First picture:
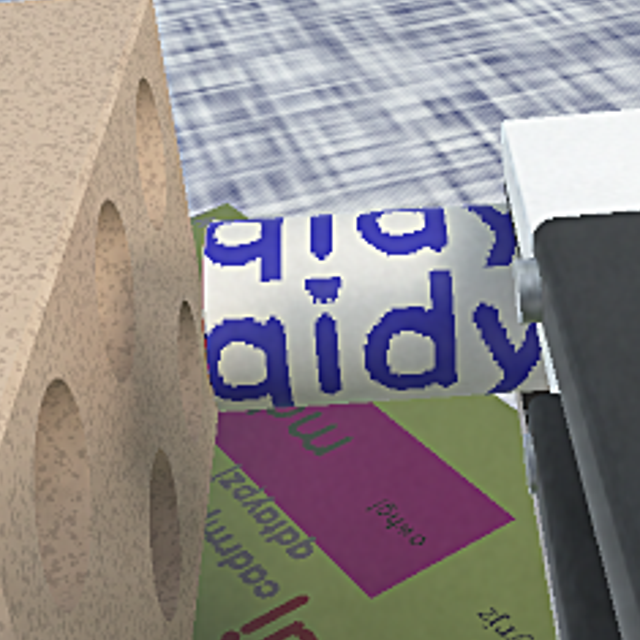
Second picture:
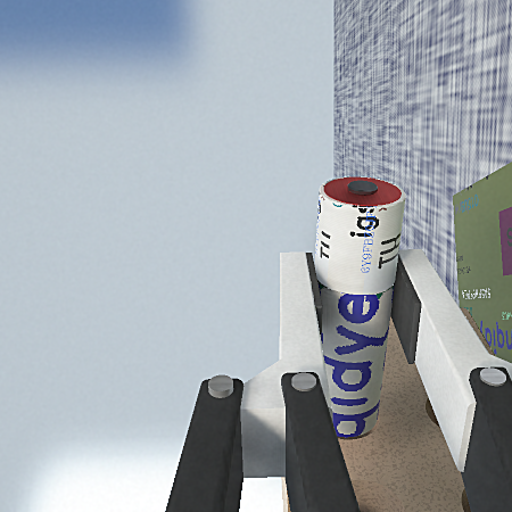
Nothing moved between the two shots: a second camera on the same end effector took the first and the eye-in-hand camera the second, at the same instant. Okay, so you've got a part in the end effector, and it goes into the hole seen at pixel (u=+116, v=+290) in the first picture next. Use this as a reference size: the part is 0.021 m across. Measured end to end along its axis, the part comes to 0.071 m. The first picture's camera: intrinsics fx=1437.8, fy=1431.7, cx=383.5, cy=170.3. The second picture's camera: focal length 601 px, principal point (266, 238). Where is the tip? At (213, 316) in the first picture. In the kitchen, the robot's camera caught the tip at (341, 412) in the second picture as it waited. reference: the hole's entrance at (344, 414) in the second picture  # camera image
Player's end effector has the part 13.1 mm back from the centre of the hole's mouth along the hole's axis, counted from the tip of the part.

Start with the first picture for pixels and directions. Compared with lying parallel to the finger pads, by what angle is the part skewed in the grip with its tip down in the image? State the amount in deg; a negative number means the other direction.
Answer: -1.8

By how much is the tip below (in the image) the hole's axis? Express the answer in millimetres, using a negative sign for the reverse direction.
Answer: 4.0

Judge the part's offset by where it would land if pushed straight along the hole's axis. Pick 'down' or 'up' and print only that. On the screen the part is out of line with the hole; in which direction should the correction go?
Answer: up

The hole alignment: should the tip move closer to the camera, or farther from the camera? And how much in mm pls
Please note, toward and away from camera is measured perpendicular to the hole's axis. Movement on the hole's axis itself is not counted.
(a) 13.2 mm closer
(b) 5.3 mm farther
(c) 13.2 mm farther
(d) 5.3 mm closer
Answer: c

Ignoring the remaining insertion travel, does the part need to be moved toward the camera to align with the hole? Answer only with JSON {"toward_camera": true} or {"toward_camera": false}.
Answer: {"toward_camera": false}

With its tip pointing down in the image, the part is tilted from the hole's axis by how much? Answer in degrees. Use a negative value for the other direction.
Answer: -1.6

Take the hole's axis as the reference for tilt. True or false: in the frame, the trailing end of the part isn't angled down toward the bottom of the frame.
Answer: False
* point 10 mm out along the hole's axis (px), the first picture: (199, 282)
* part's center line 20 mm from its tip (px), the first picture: (394, 304)
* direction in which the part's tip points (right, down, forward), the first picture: [-1.00, 0.07, -0.01]
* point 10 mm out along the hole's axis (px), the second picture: (346, 390)
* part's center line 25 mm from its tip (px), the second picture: (348, 342)
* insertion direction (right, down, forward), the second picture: [0.02, 0.90, 0.44]
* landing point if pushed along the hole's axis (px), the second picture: (340, 445)
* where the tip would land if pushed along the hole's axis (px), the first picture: (95, 327)

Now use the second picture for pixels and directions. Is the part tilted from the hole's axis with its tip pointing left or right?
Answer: left
